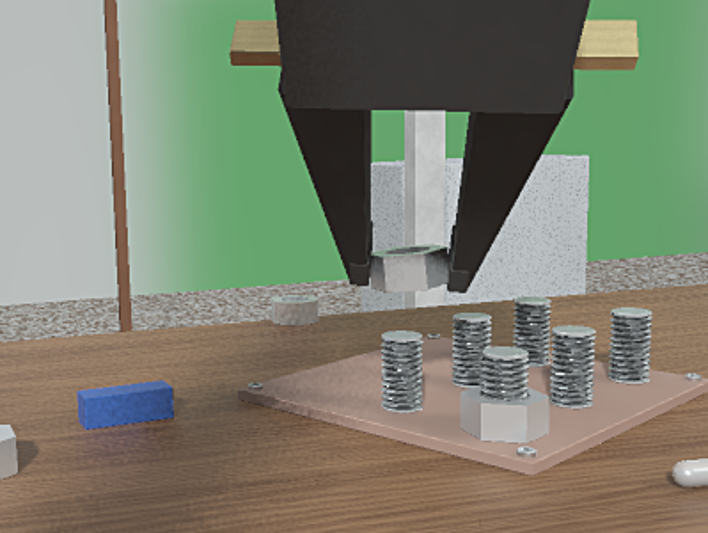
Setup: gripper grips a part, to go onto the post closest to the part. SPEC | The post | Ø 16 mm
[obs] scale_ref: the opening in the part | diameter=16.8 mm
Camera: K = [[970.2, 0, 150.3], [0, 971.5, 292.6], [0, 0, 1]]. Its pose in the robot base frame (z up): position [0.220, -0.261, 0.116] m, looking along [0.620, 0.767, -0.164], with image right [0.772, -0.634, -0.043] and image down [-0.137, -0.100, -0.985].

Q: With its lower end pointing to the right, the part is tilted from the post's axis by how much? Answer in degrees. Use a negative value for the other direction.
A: 5

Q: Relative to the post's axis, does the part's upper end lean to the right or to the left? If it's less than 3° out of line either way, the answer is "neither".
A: Left

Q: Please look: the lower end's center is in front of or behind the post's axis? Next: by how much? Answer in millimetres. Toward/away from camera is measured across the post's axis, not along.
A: Can't tell exactly from this view: probably between 8.0 mm in front and 6.0 mm behind. I'd look again from closer, or from another side.

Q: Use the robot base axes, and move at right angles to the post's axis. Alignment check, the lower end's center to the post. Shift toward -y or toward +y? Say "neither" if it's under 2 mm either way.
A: +y

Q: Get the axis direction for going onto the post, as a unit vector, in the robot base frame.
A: [0.00, 0.00, -1.00]

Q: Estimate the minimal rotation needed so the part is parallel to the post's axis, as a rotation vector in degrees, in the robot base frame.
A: [4, 3, 0]

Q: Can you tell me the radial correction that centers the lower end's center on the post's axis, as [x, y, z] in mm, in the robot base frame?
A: [-0.9, 3.5, 0.0]

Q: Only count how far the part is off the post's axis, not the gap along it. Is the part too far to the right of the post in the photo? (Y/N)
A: Y

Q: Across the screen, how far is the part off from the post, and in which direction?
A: 3.3 mm to the right
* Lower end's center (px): (410, 285)
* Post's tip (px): (401, 334)
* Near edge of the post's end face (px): (401, 338)
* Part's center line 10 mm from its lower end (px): (408, 259)
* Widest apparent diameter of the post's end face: 39 px
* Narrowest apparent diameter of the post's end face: 8 px
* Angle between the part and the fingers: 50°

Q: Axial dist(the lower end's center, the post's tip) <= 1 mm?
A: No
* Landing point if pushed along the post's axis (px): (410, 335)
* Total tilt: 5°
